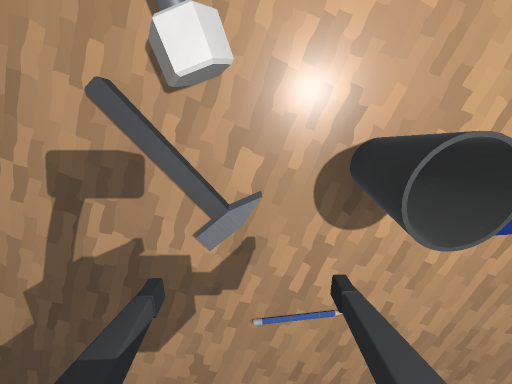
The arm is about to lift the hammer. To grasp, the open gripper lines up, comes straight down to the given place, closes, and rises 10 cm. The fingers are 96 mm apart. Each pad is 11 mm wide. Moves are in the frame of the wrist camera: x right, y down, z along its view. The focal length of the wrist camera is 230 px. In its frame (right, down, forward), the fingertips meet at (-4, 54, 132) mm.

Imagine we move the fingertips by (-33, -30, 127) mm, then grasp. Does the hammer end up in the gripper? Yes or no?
Yes
